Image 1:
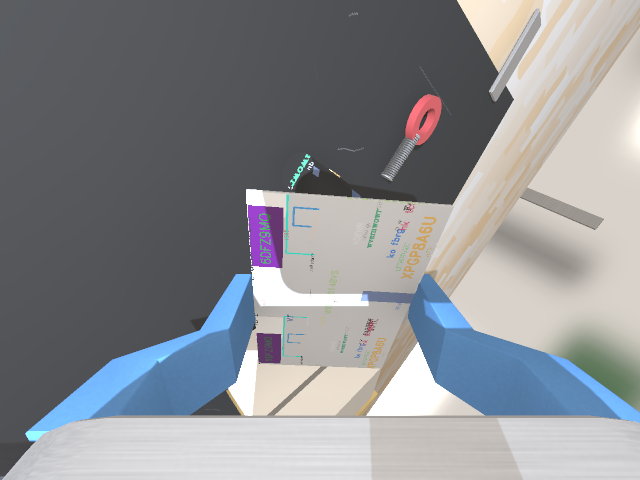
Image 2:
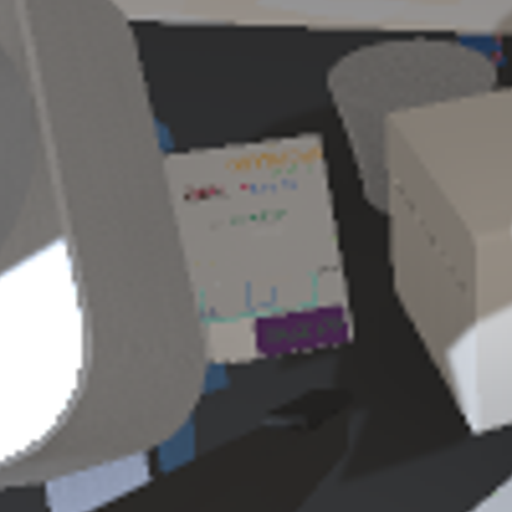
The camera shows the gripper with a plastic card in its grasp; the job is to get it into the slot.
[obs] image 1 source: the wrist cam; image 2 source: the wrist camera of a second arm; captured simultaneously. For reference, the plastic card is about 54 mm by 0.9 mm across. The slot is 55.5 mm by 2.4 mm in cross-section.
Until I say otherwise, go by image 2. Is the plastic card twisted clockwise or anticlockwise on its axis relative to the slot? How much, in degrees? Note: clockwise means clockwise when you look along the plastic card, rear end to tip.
42° clockwise
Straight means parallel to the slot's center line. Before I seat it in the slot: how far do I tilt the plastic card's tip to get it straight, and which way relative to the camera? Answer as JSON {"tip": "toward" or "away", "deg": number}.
{"tip": "away", "deg": 5}
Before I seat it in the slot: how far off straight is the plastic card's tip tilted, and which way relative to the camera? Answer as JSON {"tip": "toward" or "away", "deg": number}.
{"tip": "toward", "deg": 5}
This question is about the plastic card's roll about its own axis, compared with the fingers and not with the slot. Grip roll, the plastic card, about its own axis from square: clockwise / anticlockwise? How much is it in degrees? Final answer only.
0°
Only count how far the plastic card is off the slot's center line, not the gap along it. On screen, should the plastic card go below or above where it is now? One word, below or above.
below
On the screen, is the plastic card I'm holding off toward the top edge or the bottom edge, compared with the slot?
top
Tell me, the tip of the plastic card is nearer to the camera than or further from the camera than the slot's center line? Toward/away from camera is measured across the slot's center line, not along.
nearer
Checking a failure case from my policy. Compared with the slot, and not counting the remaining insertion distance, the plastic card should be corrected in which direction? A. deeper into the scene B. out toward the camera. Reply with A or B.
A
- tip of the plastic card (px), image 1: [320, 365]
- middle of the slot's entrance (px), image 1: [312, 377]
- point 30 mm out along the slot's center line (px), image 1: [311, 350]
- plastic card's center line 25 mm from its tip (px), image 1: [326, 333]
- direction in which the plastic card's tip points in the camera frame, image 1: [-0.09, 0.77, 0.63]
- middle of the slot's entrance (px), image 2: [428, 234]
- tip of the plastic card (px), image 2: [336, 235]
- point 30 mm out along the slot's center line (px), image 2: [317, 260]
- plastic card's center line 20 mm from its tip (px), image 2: [256, 247]
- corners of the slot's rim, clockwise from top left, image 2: [394, 177], [467, 291], [468, 299], [394, 184]
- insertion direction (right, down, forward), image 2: [0.94, -0.20, 0.29]
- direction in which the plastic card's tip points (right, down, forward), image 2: [0.97, -0.14, 0.19]
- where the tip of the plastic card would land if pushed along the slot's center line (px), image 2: [427, 214]
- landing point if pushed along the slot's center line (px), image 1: [320, 386]
